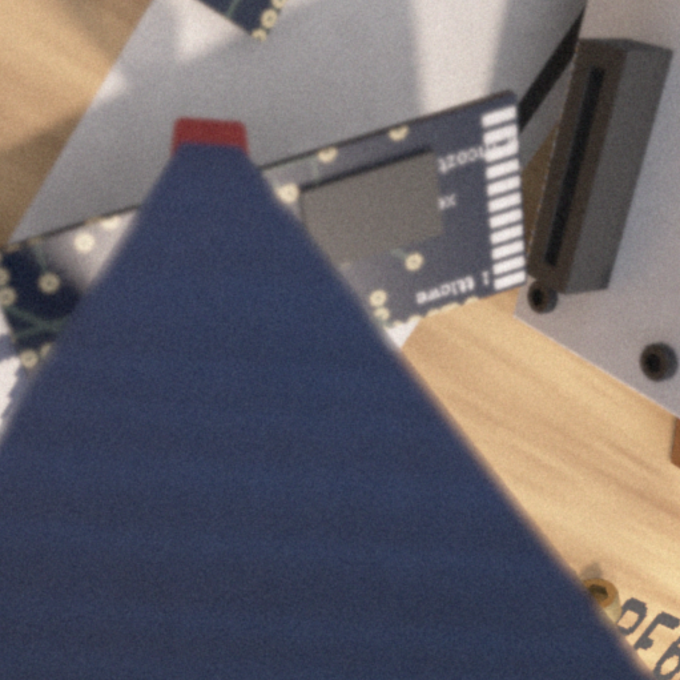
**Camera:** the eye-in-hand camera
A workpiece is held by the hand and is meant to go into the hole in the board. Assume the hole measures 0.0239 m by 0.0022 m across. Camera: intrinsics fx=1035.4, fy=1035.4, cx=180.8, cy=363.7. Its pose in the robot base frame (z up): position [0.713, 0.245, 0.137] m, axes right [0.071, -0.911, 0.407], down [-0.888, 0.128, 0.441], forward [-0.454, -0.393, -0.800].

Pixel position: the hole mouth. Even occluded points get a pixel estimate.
[571, 170]
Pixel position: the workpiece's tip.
[519, 191]
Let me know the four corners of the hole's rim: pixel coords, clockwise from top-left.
[590, 65], [604, 69], [554, 267], [542, 261]
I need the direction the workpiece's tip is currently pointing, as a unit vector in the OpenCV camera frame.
[0.95, -0.31, 0.07]
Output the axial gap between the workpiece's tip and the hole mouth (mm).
11.4 mm
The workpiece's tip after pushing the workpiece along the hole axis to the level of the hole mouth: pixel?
[596, 184]
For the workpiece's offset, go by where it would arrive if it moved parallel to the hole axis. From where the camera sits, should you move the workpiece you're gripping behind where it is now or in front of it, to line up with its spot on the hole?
Behind
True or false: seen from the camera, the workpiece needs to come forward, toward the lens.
False
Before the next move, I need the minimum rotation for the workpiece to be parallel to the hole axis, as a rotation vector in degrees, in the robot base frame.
[11, 0, -18]
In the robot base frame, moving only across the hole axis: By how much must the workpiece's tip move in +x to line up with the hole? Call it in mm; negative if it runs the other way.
0.5
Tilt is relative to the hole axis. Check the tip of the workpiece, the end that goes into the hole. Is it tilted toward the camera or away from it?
Toward the camera
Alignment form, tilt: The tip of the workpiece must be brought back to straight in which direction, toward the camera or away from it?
The tip must be brought back 17° away from the camera.
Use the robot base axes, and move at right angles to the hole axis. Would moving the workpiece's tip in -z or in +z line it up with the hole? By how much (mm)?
-z, 4.2 mm
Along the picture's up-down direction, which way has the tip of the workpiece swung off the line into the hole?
Upward
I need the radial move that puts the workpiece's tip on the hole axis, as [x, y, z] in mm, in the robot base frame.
[0.5, 0.0, -4.2]
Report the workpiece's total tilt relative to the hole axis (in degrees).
21°
